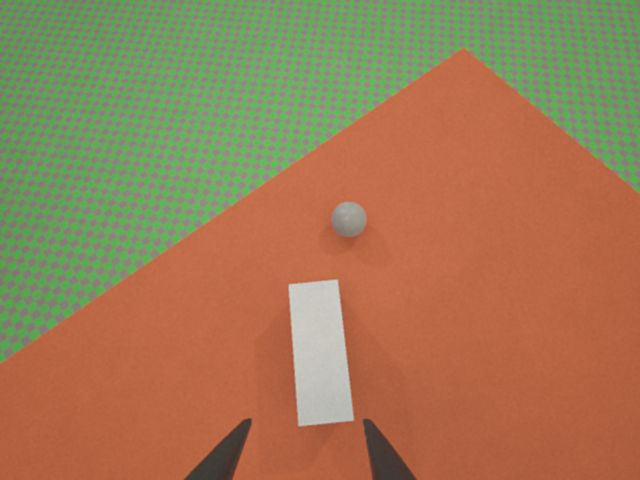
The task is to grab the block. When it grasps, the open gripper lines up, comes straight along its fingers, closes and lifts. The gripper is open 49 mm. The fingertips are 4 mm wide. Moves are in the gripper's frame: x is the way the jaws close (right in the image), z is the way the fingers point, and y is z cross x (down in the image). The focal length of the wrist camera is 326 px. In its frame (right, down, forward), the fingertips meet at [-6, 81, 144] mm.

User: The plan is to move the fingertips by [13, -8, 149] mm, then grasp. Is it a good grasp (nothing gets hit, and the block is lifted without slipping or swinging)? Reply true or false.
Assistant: false

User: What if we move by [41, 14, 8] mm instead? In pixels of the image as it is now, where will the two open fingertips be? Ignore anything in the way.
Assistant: [343, 441] and [449, 441]

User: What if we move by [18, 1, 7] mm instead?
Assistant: [295, 413] and [400, 413]

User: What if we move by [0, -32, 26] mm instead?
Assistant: [262, 331] and [356, 331]

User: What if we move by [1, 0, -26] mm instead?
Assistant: [238, 464] and [372, 464]

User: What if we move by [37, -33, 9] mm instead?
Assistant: [333, 341] and [439, 341]

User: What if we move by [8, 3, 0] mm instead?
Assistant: [271, 427] and [381, 428]
